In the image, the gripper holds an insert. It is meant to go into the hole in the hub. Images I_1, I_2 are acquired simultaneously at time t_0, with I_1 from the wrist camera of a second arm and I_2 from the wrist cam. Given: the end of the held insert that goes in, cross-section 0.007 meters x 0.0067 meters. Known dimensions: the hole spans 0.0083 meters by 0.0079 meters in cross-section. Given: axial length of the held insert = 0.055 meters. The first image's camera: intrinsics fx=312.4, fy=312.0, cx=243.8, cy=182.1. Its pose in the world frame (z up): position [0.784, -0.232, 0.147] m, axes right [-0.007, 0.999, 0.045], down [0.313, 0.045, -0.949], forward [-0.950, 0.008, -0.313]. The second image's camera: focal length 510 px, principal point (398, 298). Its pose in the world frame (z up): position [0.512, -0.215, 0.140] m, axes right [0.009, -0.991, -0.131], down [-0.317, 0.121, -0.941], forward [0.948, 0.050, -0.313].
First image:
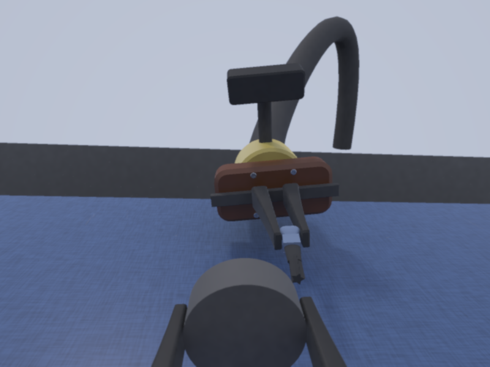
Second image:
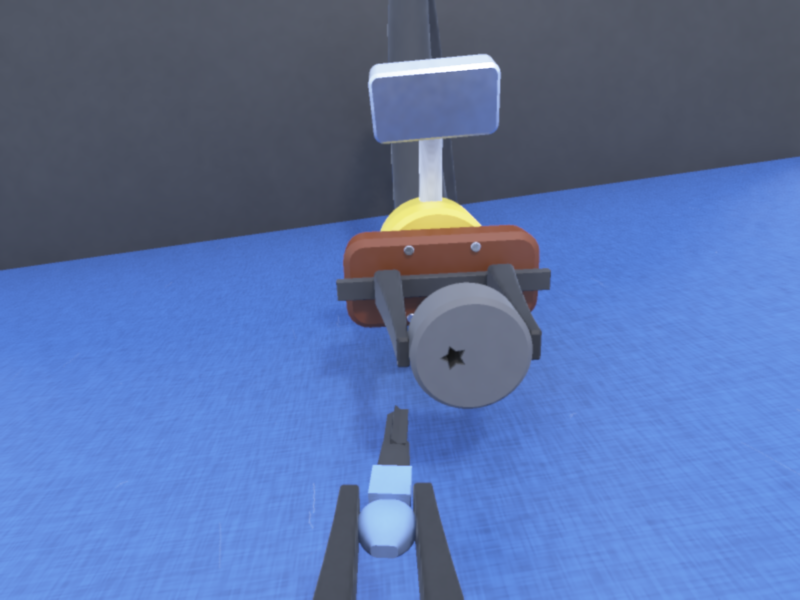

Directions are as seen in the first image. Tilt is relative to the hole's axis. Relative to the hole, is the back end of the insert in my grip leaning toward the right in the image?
Yes

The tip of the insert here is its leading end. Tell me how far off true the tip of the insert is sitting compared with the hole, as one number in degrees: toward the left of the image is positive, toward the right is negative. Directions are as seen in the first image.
5°

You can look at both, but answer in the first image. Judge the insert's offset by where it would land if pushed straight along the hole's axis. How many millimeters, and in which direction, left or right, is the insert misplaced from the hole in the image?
18.8 mm, right

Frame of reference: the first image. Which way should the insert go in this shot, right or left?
It should go left.

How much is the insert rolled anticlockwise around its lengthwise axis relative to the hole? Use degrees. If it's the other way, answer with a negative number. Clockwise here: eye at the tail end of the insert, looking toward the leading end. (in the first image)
-2

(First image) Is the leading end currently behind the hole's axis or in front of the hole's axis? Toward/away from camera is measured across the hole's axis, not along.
Behind

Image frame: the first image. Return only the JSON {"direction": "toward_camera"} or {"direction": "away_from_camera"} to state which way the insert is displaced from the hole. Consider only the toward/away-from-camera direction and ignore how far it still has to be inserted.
{"direction": "away_from_camera"}
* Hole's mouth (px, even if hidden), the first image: (259, 301)
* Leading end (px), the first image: (297, 279)
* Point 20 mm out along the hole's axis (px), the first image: (256, 272)
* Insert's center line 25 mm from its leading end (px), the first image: (293, 252)
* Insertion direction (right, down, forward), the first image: [0.04, 0.31, -0.95]
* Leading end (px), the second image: (399, 414)
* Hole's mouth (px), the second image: (453, 357)
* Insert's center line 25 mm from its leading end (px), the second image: (393, 463)
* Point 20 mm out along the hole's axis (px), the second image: (462, 385)
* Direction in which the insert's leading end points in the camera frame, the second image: [0.06, -0.32, 0.95]
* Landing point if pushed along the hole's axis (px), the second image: (396, 379)
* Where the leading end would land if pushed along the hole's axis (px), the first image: (308, 312)
